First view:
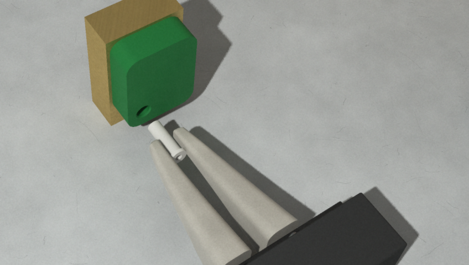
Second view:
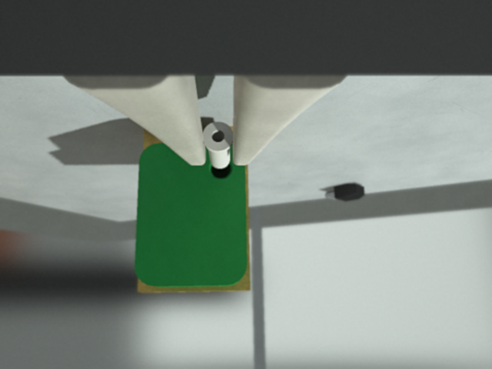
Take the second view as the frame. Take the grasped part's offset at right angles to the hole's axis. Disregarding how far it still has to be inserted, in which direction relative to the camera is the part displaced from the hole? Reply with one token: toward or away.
away
